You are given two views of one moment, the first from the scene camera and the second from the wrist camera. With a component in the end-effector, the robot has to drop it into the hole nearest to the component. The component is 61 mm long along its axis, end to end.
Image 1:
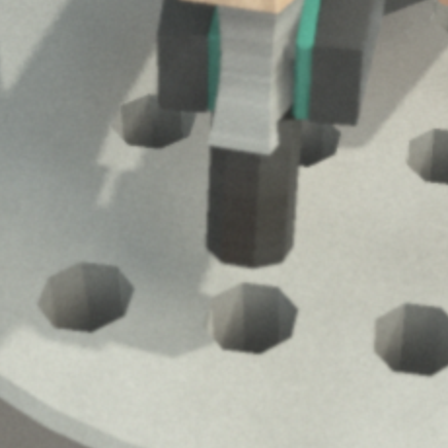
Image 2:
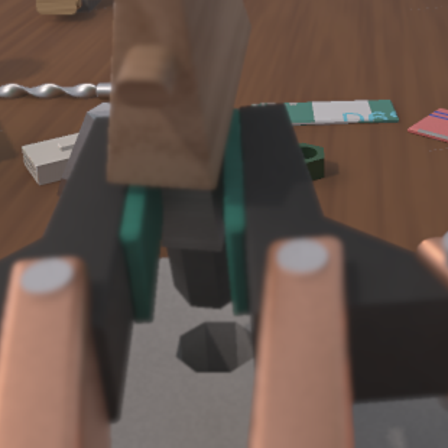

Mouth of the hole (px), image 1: (251, 317)
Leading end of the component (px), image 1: (249, 250)
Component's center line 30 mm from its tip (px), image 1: (261, 37)
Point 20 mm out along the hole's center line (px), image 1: (247, 217)
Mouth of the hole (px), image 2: (216, 346)
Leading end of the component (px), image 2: (212, 279)
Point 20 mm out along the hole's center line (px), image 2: (209, 237)
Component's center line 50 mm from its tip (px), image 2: (175, 17)
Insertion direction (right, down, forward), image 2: [0.03, 0.94, 0.35]
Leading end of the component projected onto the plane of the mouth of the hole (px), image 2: (216, 348)
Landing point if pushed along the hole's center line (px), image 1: (251, 313)
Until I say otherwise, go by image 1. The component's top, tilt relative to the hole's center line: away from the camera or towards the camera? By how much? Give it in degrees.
Away, 20.5 degrees
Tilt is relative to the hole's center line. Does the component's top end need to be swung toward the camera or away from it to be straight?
The top end needs to be swung toward the camera.
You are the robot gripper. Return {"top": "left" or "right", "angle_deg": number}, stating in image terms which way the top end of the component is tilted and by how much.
{"top": "right", "angle_deg": 4.6}
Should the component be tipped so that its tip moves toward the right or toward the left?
Its tip should move toward the right.
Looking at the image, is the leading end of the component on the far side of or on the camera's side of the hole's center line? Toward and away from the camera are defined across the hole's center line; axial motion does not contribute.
Far side
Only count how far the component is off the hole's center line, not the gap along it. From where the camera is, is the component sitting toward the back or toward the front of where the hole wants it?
back
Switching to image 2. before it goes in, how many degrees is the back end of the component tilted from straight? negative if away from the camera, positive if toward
+20.9°
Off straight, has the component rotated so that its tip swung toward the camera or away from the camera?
Away from the camera
